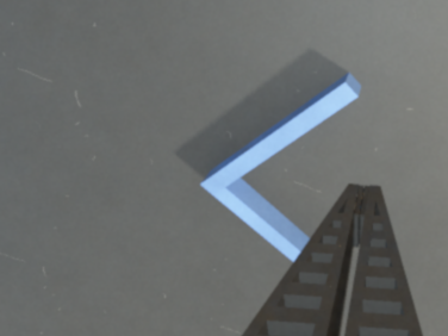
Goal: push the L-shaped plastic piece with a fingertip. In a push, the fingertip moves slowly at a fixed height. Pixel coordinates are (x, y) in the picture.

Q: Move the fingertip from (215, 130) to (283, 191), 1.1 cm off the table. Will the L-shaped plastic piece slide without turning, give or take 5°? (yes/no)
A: yes
